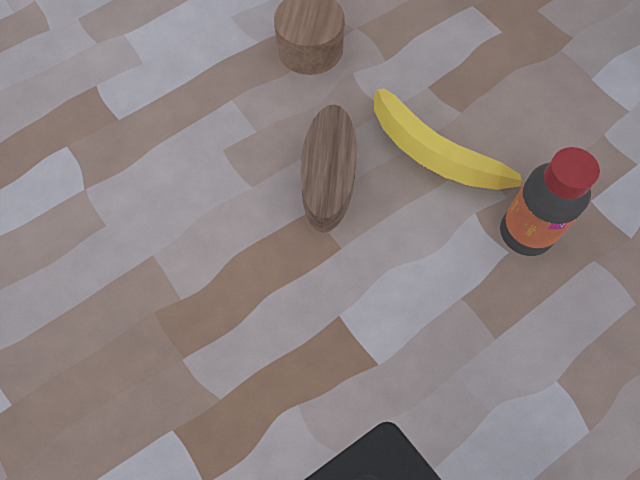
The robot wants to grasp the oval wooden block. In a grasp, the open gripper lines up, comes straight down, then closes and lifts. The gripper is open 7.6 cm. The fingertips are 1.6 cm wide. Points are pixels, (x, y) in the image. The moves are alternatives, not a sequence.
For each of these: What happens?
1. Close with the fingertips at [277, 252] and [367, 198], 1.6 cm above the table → It slips out as the fingers close.
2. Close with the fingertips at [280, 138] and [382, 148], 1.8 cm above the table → It's held firmly, and lifts cleanly.
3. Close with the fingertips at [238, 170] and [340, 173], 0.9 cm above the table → A finger hits the oval wooden block on the way in.
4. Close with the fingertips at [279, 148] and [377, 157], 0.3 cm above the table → It's held firmly, and lifts cleanly.
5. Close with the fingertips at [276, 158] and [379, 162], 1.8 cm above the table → It's held firmly, and lifts cleanly.
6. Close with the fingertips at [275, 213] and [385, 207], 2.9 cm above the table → The fingers miss it, and close on air.
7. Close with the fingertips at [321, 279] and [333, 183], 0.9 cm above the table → A finger hits the oval wooden block on the way in.
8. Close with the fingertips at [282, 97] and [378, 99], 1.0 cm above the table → A finger hits the banana on the way in.
